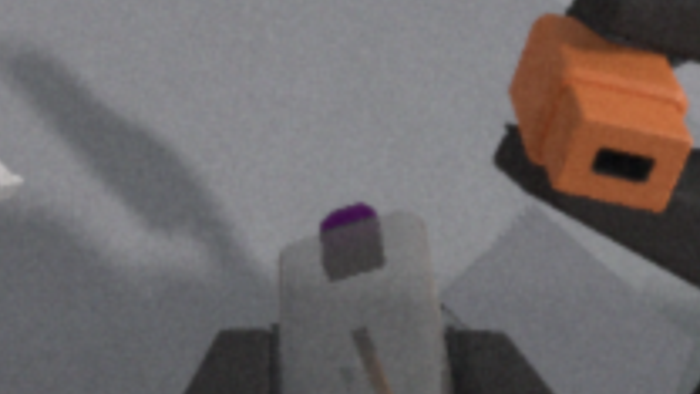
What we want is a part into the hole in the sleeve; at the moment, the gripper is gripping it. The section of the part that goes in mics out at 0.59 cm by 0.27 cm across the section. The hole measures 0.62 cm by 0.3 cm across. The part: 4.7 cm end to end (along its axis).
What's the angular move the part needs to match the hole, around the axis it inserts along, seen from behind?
33.5 degrees clockwise
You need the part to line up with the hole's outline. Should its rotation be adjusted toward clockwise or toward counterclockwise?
It should be adjusted toward clockwise.
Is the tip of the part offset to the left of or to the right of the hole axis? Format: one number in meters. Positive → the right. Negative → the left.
-0.0287
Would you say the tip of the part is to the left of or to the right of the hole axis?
left
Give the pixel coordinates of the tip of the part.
[349, 212]
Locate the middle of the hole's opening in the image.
[622, 165]
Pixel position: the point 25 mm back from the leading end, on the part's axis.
[361, 356]
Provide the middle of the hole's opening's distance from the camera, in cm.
15.8 cm
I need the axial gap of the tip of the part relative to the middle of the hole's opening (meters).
0.0048 m
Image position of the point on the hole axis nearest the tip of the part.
[632, 188]
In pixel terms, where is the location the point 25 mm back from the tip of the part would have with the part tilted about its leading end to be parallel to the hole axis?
[361, 356]
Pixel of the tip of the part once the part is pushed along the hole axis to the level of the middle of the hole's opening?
[347, 189]
